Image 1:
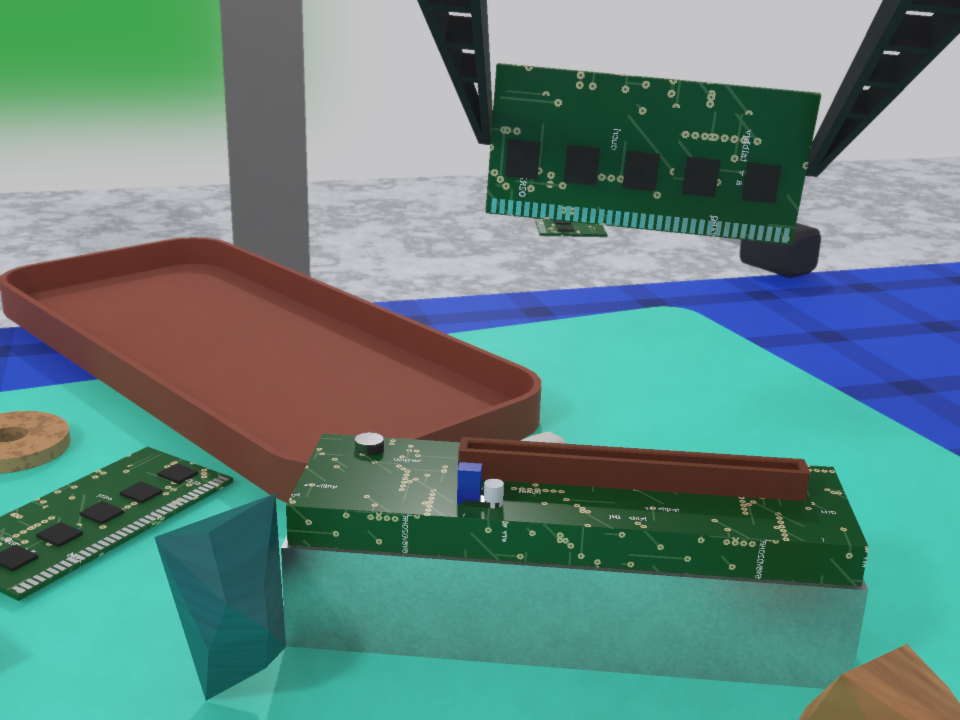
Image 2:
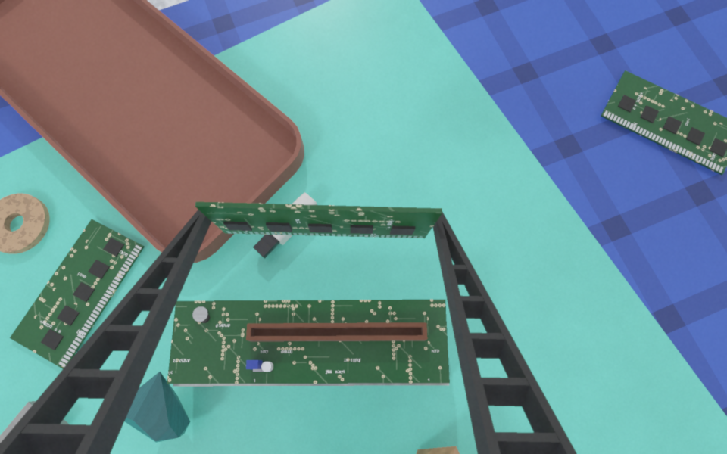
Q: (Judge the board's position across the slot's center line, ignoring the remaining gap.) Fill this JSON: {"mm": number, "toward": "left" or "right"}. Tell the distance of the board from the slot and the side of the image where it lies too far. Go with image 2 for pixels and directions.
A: {"mm": 1.3, "toward": "left"}

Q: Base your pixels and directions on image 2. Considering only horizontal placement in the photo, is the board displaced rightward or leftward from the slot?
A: It's displaced leftward.

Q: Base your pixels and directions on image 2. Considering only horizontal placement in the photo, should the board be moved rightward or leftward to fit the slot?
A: It should be moved rightward.

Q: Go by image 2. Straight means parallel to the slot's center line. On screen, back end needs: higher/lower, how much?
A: Higher, 3°

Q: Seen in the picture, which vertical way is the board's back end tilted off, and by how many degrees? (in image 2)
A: Down, 3°

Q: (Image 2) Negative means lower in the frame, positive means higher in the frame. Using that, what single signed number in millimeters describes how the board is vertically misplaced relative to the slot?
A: +31.8 mm

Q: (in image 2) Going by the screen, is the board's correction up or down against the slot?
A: The correction is down on the screen.

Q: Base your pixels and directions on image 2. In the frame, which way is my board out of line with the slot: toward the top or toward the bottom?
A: top

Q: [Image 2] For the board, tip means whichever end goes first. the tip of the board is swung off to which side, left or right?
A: left
